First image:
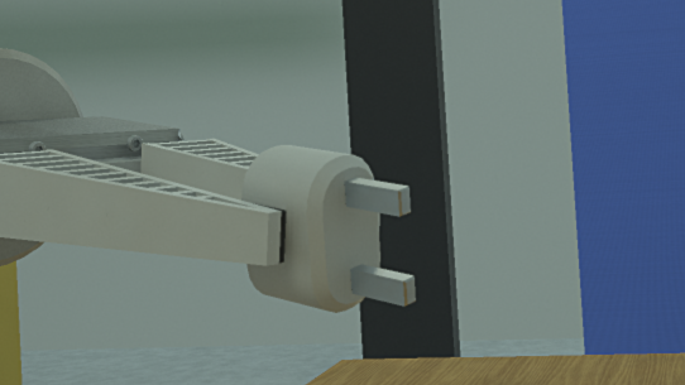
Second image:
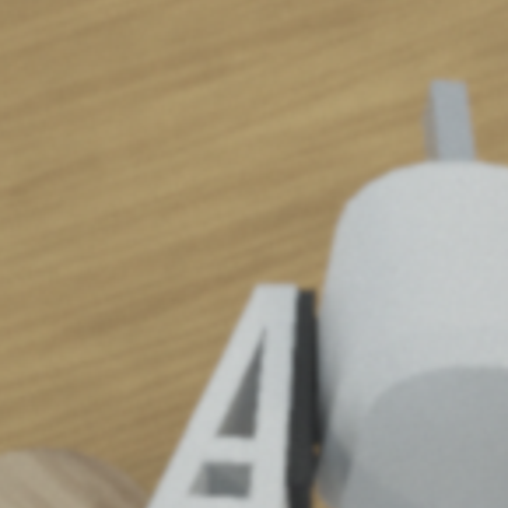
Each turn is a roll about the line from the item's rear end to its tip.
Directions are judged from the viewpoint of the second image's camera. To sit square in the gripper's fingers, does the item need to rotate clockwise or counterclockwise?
counterclockwise
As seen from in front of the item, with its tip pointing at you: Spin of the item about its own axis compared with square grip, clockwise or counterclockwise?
counterclockwise
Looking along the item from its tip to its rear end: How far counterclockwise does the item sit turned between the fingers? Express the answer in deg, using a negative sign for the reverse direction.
+9
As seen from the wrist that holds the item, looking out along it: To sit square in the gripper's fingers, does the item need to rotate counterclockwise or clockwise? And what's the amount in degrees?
counterclockwise, 9°
